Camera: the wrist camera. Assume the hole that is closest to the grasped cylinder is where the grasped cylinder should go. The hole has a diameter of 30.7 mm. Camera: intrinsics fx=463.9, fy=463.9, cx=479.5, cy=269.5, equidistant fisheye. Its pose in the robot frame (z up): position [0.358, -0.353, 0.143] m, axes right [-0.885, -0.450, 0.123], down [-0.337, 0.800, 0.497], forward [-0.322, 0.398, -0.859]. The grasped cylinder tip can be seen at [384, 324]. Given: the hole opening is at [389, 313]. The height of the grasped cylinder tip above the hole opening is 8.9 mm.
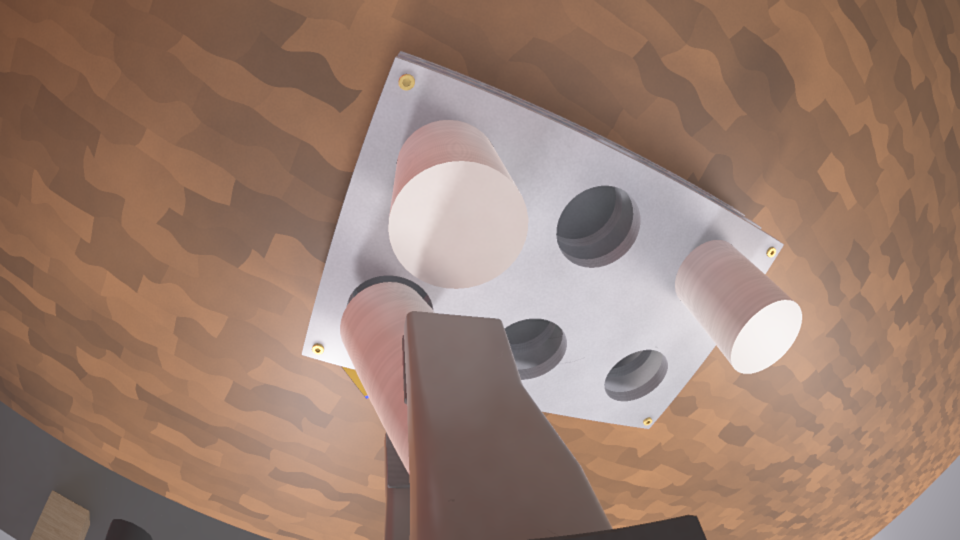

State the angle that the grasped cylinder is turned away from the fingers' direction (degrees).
23°
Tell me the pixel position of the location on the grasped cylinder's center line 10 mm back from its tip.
[394, 339]
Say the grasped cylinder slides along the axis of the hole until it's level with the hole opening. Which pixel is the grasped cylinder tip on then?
[385, 309]
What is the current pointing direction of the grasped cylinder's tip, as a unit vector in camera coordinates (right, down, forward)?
[-0.47, -0.36, 0.81]
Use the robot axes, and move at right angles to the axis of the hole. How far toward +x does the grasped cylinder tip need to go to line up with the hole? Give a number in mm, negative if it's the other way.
-1.9
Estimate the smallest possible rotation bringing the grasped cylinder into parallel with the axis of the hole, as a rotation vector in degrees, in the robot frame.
[-15, 16, 0]
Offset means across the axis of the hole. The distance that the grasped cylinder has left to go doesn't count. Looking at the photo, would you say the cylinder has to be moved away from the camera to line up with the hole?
Yes
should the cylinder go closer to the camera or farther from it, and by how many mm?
farther from the camera, 1.5 mm
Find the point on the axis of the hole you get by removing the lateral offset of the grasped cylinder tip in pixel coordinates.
[388, 328]
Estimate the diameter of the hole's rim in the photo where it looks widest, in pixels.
87 px
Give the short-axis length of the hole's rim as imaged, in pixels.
71 px
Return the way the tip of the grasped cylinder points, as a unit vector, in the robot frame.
[0.28, 0.25, -0.93]
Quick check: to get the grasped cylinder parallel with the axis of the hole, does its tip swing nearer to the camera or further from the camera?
Nearer
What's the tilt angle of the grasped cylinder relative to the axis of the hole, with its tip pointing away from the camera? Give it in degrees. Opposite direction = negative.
+10
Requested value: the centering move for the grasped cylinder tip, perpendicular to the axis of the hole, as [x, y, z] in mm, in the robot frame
[-1.9, 1.0, 0.0]
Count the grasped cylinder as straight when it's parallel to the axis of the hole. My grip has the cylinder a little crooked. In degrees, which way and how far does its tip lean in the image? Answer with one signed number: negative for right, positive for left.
20°
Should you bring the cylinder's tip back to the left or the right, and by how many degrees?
The right, 20°
